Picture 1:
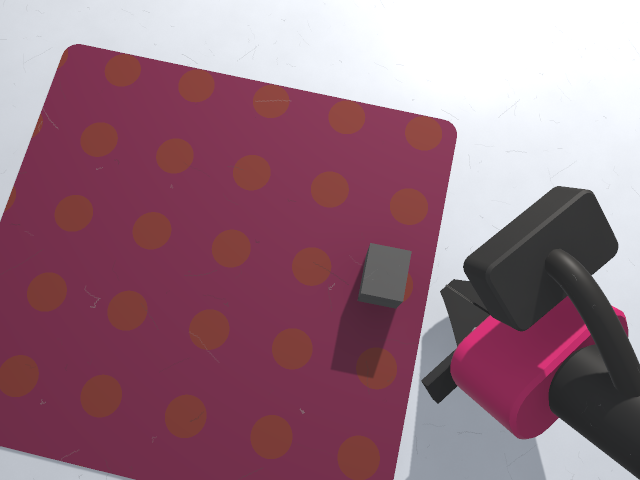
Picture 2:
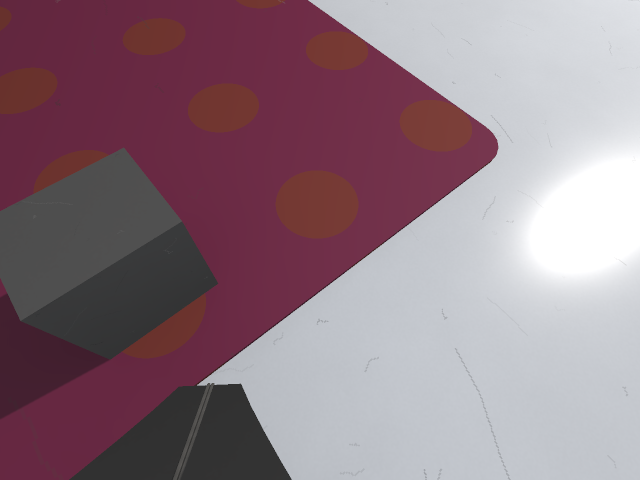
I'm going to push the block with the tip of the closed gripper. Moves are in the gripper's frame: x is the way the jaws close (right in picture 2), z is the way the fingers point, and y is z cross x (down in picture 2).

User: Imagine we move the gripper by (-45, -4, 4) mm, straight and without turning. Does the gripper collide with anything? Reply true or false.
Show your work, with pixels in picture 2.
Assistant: Path of the gripper's tip: (214, 409) to (4, 388)
Height above the table: 15 mm to 15 mm
Nothing is in the way.
Answer: false

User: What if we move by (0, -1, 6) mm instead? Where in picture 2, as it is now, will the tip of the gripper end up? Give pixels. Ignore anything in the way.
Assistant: (219, 385)
